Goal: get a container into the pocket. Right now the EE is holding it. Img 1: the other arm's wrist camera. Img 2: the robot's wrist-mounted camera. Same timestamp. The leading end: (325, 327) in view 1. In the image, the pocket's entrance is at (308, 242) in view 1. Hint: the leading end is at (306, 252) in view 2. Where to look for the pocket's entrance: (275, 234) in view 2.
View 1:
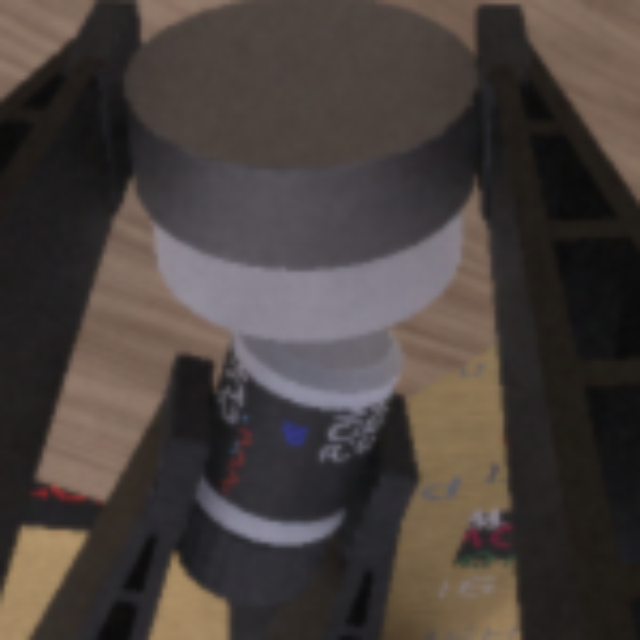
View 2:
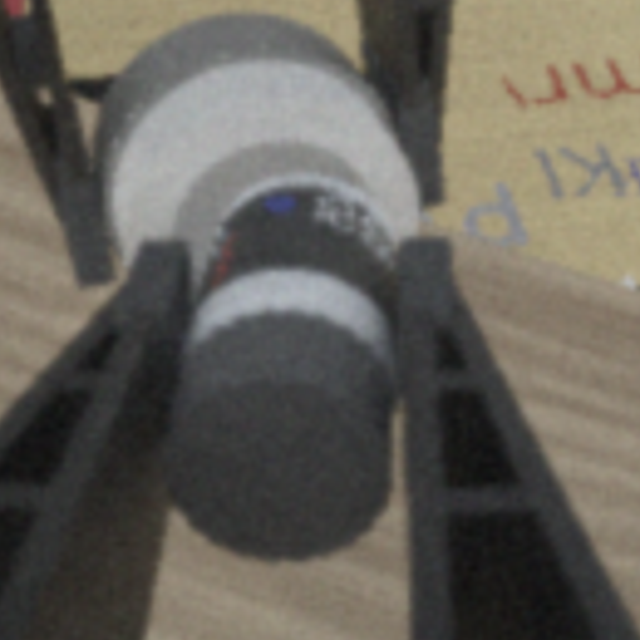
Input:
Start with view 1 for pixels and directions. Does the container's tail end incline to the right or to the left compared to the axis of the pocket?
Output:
Left
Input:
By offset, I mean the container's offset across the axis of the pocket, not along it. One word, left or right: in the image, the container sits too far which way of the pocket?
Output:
right
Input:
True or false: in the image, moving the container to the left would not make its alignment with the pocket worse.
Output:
True
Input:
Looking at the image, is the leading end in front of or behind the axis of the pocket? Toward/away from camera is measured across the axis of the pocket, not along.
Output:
In front
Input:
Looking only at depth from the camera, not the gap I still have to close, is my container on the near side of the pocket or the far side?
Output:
It's on the near side.
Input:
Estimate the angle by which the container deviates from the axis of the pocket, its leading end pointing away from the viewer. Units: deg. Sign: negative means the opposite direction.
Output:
+6
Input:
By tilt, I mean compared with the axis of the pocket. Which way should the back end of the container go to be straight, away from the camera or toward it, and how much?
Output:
Away from the camera, 6 degrees.
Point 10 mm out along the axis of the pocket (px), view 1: (312, 304)
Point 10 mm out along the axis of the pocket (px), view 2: (294, 278)
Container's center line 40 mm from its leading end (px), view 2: (279, 455)
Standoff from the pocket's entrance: 10.7 mm
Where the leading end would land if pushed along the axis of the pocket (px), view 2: (285, 206)
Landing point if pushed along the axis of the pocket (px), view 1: (321, 260)
